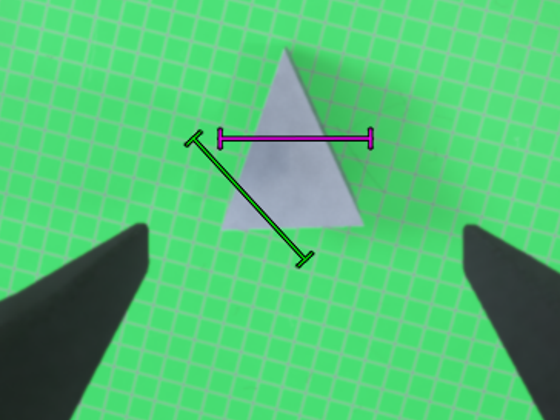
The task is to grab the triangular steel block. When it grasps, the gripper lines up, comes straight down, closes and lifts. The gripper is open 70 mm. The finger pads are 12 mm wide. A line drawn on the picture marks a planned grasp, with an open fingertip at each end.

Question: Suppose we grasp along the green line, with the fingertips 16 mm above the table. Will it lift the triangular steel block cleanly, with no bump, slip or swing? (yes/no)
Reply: no
